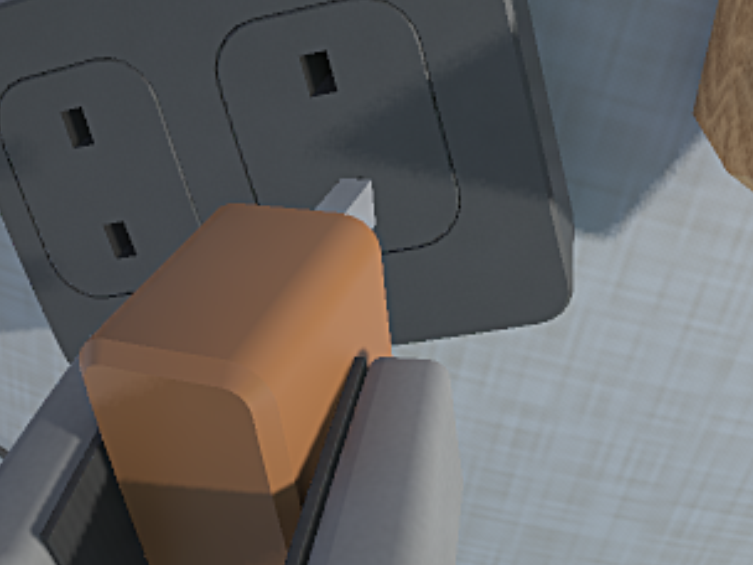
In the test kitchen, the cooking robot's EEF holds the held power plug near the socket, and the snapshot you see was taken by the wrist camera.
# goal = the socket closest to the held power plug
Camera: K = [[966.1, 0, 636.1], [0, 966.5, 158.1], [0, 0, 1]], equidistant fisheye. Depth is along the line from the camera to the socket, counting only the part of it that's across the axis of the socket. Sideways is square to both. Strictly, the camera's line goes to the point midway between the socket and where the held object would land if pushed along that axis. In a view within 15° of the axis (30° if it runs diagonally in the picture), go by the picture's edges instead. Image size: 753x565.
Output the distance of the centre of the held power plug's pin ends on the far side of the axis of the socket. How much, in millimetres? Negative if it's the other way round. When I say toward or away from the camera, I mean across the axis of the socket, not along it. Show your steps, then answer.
Tip at [367, 274], socket at [336, 137]
Gap along the axis ≈ 32.4 mm
Pushed straight in, it lands at [406, 175]
Its miss has a component of 0.9 px further from the camera
Scale that way ≈ 5.56 px/mm
Offset = 0.9 / 5.56 = 0.2 mm
Answer: 0.2

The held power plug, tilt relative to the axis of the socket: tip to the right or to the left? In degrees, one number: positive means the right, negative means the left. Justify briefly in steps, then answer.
Tip at [367, 274]
30 mm back along its center line: [278, 411]
If it were straight, that would be at [316, 413]
The difference has a component of 34.5 px to the left
At about 9.29 px/mm, that's 34.5 / 9.29 = 3.7 mm
Its rear end leans asin(3.7 / 30) = 7° that way, so its tip points to the right
Answer: 7

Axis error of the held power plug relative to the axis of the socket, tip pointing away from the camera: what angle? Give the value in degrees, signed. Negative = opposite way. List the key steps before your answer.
If it were straight, the held power plug would be seen about 32° from end-on
It's seen about 37° from end-on
Its rear end leans 37 - 32 = 5° further from the camera, so its tip points nearer to the camera
Answer: -5

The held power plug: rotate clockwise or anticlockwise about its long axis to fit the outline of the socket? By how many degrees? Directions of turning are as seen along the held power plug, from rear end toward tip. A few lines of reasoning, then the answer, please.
Across its tip, its midline runs from [354, 272] to [381, 275]
Matched to the socket, that would run from [354, 275] to [381, 273]
So it's rolled about 11° clockwise
Answer: Anticlockwise, 11 degrees

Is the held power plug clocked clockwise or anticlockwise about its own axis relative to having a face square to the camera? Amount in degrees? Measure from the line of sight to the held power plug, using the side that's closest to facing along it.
Anticlockwise, 34 degrees

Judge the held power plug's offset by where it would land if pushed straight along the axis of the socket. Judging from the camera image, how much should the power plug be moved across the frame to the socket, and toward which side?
13.0 mm toward the left

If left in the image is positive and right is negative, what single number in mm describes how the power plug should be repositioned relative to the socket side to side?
+13.0 mm
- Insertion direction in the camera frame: [-0.05, -0.39, 0.92]
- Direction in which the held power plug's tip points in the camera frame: [0.10, -0.40, 0.91]
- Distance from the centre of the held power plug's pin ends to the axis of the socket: 13.0 mm
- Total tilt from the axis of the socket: 9 degrees
